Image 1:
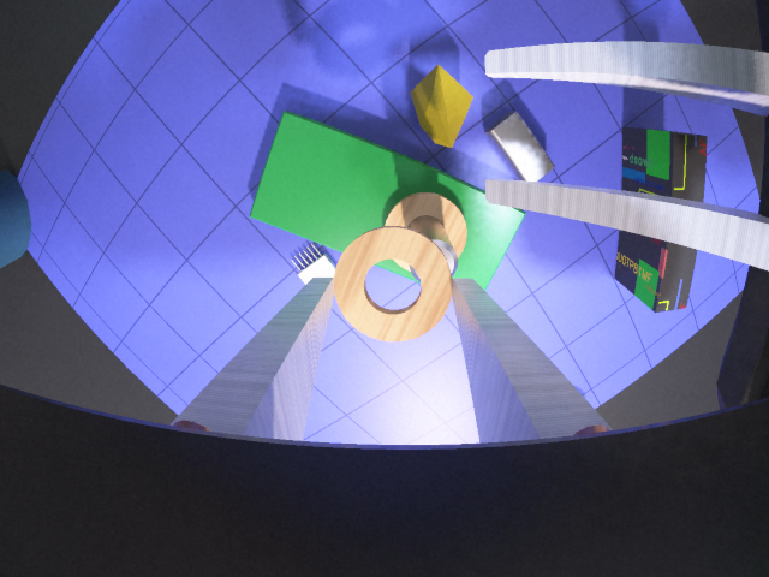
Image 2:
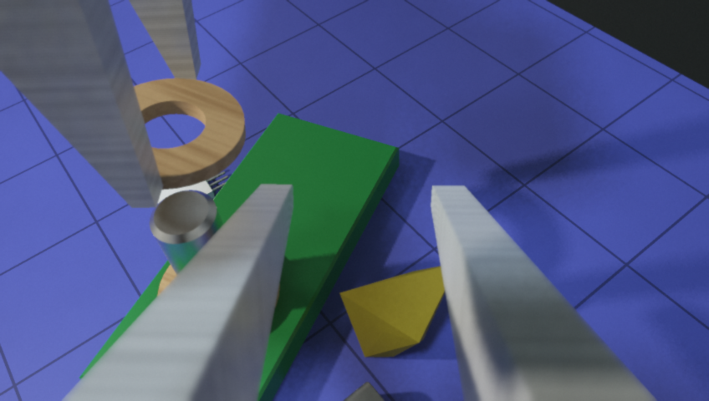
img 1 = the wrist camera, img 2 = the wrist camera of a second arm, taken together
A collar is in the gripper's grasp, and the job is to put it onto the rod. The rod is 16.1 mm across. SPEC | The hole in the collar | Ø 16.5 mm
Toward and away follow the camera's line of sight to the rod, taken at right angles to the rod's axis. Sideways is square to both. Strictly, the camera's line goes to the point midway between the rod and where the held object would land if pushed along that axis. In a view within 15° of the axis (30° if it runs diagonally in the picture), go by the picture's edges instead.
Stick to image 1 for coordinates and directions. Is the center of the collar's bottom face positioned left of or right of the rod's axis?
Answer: left
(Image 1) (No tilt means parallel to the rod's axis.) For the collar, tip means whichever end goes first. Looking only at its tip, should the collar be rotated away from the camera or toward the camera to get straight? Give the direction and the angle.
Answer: Toward the camera, 8°
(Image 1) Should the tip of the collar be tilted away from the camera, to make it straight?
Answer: No
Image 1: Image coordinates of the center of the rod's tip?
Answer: (434, 264)
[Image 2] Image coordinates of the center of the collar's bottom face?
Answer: (172, 137)
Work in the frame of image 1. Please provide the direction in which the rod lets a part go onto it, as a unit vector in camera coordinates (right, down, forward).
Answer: [0.02, -0.40, 0.91]
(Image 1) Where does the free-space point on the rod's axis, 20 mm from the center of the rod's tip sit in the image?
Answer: (440, 290)
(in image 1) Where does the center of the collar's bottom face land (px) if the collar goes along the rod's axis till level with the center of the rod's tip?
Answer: (393, 268)
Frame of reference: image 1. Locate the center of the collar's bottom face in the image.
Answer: (393, 283)
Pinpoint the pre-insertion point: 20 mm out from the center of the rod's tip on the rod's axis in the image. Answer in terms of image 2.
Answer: (152, 154)
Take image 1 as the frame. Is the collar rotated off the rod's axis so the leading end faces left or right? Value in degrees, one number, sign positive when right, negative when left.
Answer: 3
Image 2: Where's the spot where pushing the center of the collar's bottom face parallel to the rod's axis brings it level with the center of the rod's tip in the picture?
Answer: (186, 170)
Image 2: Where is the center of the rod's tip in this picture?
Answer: (181, 212)
